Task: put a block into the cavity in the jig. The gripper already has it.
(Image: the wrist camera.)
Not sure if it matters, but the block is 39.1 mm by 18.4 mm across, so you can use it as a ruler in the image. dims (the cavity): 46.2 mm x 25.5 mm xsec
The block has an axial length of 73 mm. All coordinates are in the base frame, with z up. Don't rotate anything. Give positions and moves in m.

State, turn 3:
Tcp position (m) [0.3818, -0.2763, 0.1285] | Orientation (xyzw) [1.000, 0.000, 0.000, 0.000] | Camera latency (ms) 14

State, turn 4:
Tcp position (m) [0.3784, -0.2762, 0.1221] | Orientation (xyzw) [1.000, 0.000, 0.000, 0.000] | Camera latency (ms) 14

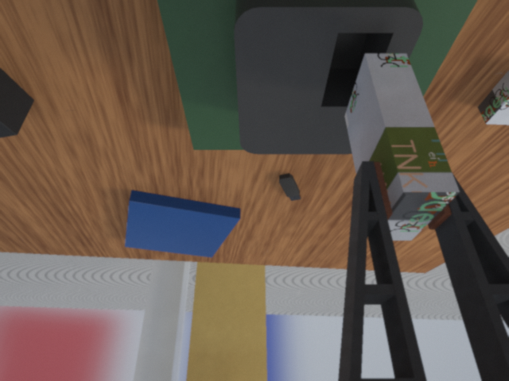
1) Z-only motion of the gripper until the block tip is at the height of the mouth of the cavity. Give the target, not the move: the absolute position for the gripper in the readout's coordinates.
[0.3784, -0.2762, 0.1103]
